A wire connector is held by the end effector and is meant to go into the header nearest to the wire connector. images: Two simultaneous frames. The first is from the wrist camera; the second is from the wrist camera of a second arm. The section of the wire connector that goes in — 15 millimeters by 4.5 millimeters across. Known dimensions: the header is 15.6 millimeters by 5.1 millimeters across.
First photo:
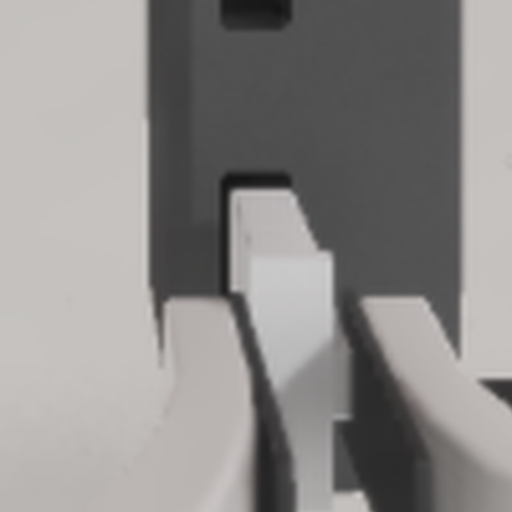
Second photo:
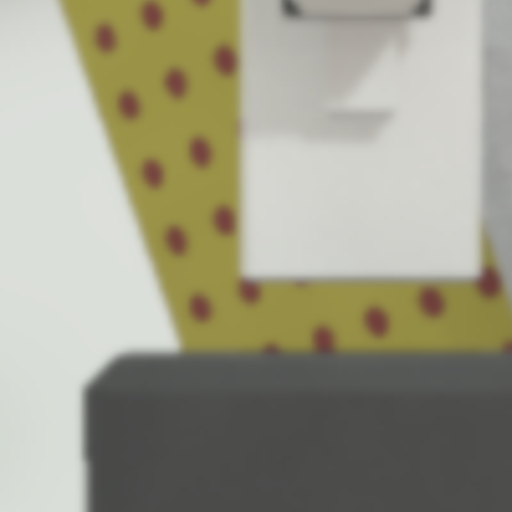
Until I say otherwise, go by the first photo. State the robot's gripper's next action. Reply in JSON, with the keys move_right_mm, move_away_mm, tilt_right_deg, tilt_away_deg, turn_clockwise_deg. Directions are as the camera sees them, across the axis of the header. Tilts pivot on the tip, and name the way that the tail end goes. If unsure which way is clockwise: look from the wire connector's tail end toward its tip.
{"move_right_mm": 0.0, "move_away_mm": 0.0, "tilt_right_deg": 0, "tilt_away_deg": 0, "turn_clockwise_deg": 0}

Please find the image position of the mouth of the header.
(256, 275)

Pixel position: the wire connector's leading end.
(261, 292)

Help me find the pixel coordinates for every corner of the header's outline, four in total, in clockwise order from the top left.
(220, 171), (291, 170), (291, 379), (221, 379)

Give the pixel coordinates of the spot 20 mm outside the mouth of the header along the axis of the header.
(280, 352)

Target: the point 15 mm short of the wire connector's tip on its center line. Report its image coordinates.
(280, 350)

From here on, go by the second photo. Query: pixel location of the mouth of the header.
(360, 352)

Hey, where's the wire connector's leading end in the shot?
(360, 280)

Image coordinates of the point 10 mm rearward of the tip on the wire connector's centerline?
(360, 126)

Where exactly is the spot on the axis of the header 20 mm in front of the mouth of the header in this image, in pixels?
(360, 42)

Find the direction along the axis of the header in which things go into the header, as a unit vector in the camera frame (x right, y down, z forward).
[0.00, 1.00, 0.03]

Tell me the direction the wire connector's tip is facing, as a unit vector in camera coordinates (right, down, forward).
[0.00, 1.00, 0.03]

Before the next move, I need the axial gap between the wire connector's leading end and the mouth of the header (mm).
4.6 mm

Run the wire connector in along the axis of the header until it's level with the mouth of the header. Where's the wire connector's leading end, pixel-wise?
(360, 352)

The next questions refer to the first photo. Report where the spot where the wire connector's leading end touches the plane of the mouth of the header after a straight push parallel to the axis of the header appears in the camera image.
(256, 275)
